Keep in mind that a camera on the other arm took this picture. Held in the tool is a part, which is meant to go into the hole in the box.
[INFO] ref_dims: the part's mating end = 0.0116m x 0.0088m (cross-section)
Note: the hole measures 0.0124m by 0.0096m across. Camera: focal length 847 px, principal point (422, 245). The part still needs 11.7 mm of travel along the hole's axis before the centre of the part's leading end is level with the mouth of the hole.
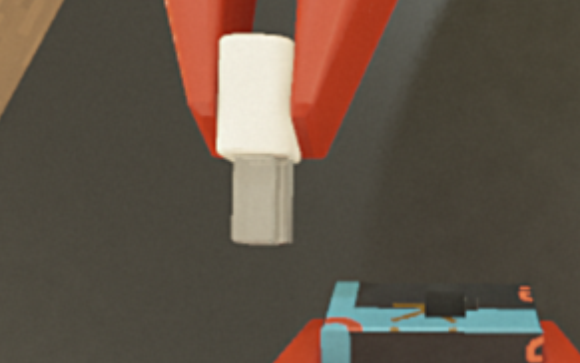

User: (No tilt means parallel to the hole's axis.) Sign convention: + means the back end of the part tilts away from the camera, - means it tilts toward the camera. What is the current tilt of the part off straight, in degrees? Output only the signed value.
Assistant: +21.2
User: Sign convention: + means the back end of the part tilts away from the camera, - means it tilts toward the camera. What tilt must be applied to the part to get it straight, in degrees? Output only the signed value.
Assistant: -21.2
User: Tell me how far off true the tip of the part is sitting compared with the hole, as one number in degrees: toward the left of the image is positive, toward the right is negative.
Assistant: 2.4°
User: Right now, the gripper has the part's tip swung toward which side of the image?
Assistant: Left
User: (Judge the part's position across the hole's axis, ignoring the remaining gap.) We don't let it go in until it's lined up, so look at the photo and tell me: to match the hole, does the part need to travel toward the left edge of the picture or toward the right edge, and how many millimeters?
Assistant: Toward the right edge, 33.2 mm
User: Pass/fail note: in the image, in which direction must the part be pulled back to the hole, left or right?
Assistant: Right
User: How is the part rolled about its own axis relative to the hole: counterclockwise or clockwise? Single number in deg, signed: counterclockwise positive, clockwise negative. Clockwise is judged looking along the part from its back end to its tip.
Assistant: 0.0
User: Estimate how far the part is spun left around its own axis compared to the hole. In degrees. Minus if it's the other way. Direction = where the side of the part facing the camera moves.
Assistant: 0.0
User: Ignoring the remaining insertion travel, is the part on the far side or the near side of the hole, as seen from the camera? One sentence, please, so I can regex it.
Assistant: It is on the far side.
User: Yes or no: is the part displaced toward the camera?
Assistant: No
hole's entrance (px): (445, 304)
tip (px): (258, 242)
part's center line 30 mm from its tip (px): (261, 75)
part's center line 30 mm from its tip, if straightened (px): (247, 72)
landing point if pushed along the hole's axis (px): (262, 303)
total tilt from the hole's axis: 21.4°
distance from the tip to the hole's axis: 33.3 mm
